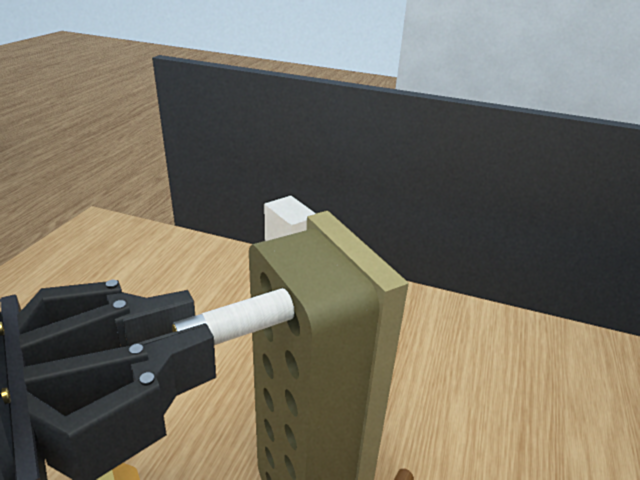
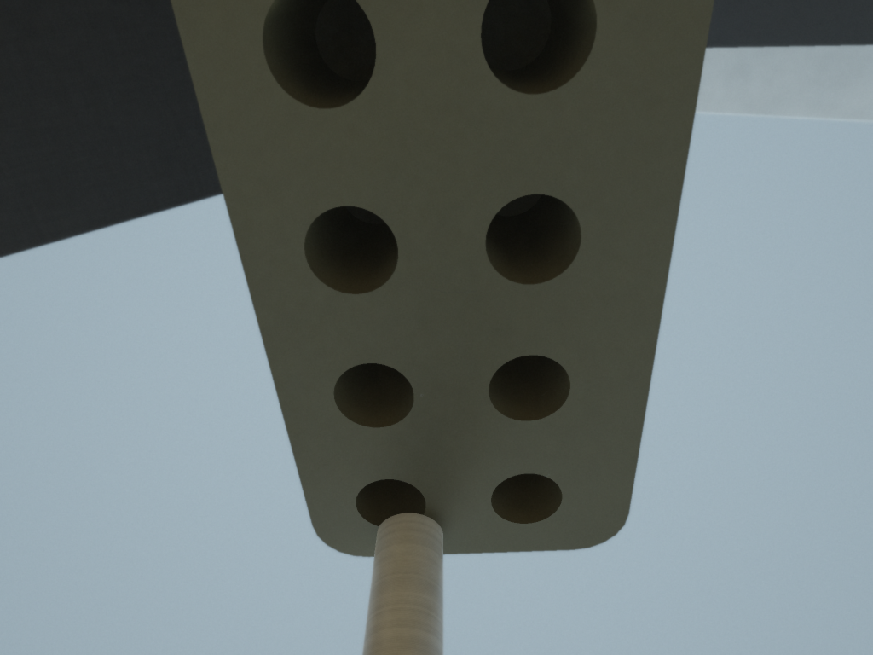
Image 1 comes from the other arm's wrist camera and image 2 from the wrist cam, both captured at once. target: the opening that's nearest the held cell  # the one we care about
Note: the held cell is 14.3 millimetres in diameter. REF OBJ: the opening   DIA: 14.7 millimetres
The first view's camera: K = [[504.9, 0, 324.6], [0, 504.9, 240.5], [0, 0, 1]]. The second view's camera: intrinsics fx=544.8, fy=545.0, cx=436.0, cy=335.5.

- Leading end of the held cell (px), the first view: (287, 303)
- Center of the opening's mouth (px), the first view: (292, 321)
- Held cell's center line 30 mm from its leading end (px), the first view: (223, 324)
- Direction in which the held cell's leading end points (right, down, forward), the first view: [0.86, -0.24, 0.45]
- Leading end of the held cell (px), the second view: (410, 534)
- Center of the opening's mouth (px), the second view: (390, 504)
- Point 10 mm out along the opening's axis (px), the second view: (386, 544)
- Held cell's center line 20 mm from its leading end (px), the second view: (405, 624)
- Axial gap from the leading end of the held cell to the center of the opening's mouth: 1.0 mm
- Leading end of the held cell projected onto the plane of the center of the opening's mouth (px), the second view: (410, 530)
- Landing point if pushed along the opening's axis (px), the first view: (289, 302)
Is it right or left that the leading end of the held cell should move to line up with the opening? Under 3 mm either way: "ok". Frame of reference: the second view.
Left
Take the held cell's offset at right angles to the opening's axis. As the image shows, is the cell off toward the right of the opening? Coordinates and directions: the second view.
Yes
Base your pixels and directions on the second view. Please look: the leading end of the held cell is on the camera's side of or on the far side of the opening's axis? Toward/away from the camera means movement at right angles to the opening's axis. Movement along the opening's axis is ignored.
Far side
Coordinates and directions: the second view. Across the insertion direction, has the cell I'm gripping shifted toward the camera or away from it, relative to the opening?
It has shifted away from the camera.
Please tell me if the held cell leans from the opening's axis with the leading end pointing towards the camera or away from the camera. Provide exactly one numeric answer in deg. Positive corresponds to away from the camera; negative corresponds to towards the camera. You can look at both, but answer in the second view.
0
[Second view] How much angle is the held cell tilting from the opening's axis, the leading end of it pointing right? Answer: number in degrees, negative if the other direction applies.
0
